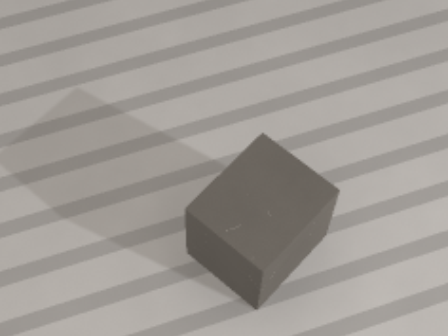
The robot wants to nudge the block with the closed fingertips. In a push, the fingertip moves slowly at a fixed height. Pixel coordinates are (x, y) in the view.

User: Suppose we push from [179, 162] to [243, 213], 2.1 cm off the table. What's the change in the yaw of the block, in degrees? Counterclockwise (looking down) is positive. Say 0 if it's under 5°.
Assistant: 0
